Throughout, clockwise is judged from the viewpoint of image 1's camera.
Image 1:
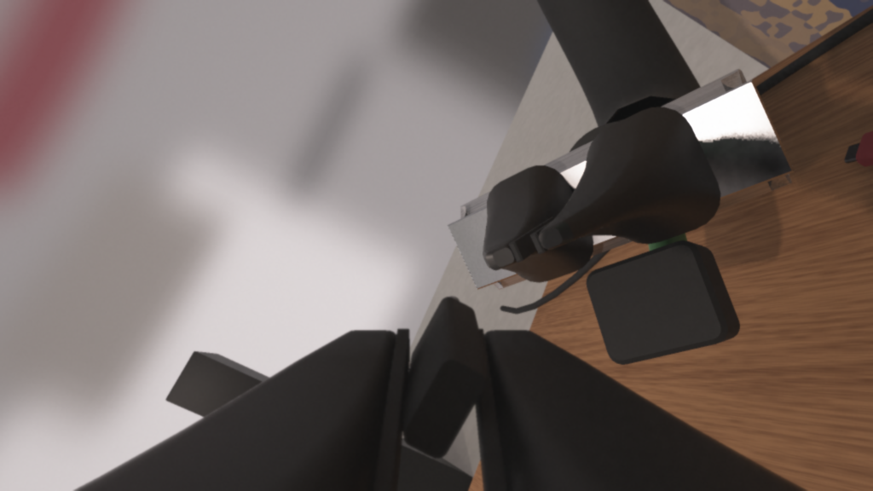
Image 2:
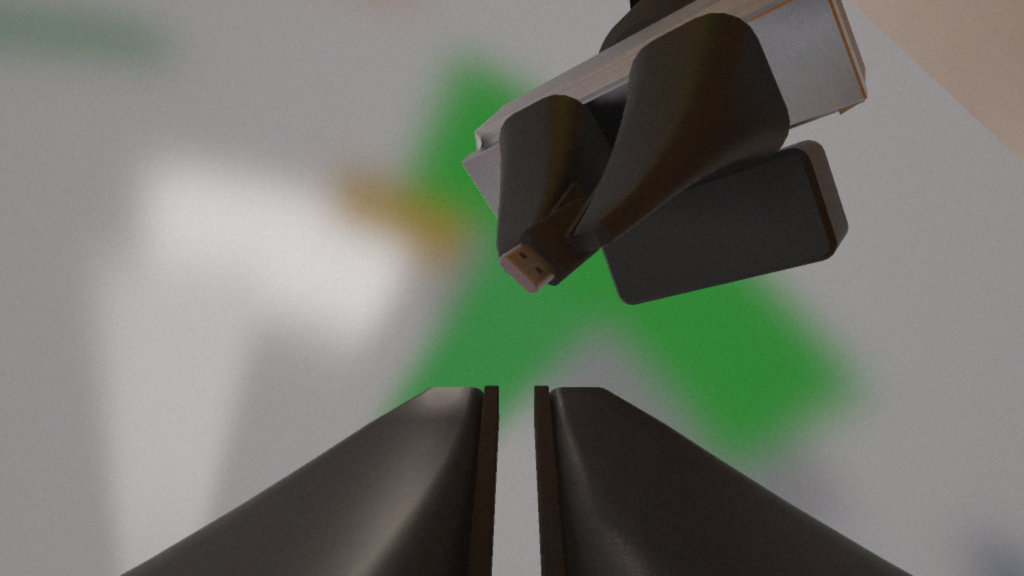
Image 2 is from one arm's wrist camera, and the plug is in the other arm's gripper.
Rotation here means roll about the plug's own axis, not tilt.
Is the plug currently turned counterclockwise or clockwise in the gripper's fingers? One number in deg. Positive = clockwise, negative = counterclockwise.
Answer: 28

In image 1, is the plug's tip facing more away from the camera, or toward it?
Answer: Away
